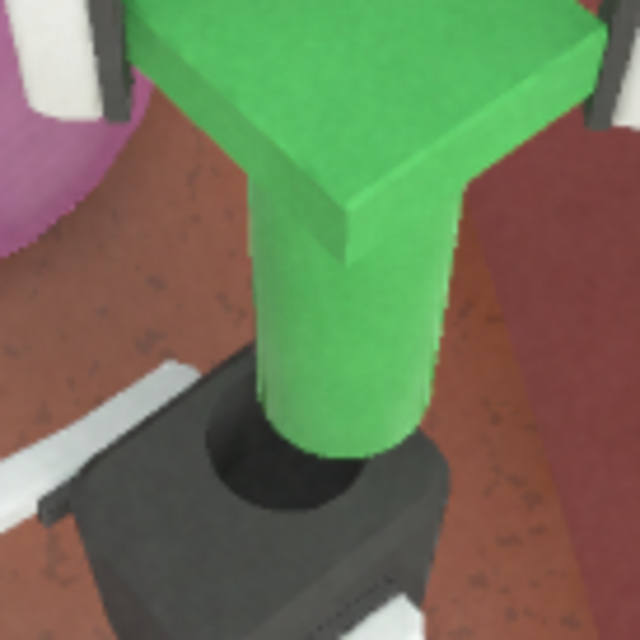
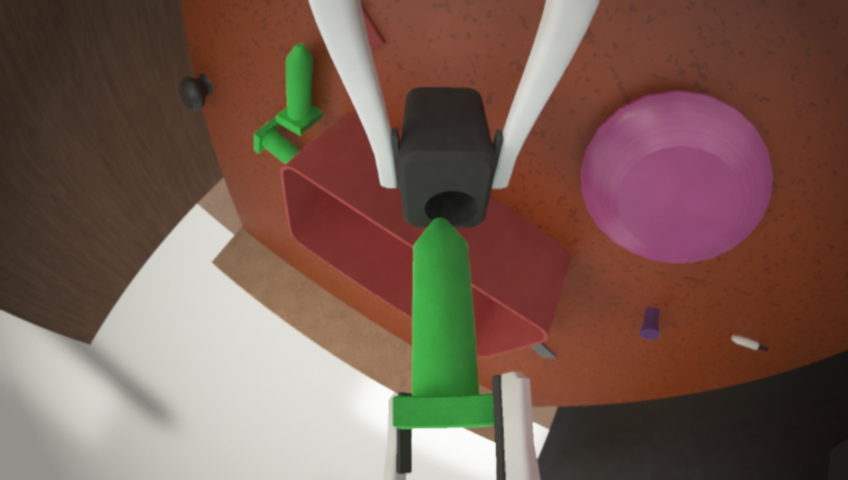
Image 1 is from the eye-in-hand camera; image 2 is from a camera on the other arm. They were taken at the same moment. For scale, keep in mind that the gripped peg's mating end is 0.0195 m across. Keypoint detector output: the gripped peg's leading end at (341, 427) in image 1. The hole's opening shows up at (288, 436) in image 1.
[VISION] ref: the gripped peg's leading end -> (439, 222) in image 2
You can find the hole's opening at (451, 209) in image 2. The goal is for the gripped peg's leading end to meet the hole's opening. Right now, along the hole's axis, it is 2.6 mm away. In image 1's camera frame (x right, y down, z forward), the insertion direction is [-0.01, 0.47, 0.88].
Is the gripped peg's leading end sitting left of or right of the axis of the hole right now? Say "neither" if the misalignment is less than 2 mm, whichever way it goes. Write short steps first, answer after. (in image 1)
Tip at (341, 427), hole at (288, 436)
Gap along the axis ≈ 2.6 mm
Pushed straight in, it lands at (341, 437)
Its miss has a component of 52.5 px right
Scale that way ≈ 8.33 px/mm
Offset = 52.5 / 8.33 = 6.3 mm
Answer: right

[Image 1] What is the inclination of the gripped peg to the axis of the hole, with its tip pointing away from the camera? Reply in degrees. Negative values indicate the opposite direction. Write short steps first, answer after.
Tip at (341, 427)
50 mm back along its center line: (355, 175)
If it were straight, that would be at (359, 180)
The difference has a component of 5.0 px away from the camera
At about 8.99 px/mm, that's 5.0 / 8.99 = 0.6 mm
Its back end leans asin(0.6 / 50) = 1° that way, so its tip points towards the camera
Answer: -1

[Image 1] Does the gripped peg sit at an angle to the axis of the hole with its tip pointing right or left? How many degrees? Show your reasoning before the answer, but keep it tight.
Tip at (341, 427)
50 mm back along its center line: (355, 175)
If it were straight, that would be at (359, 180)
The difference has a component of 4.0 px left
At about 11.12 px/mm, that's 4.0 / 11.12 = 0.4 mm
Its back end leans asin(0.4 / 50) = 0° that way
Answer: 0°

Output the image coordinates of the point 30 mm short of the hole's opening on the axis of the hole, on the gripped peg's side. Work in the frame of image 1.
(288, 307)

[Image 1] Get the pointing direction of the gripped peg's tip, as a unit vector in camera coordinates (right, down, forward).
[0.00, 0.48, 0.88]

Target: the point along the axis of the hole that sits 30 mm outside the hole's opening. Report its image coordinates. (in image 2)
(454, 281)

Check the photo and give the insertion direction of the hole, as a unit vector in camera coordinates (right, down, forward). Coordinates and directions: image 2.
[-0.01, -0.84, 0.55]

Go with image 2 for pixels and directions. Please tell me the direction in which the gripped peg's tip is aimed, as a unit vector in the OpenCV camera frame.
[-0.02, -0.84, 0.55]

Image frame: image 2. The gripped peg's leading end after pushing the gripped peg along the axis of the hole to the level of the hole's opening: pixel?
(439, 217)

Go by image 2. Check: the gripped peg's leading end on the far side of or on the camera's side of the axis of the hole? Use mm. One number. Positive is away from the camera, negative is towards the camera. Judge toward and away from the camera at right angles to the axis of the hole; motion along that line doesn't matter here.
4.5

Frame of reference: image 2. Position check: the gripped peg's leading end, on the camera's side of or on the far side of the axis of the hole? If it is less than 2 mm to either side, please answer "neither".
far side

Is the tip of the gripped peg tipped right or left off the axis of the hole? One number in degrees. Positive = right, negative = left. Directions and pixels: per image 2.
-1
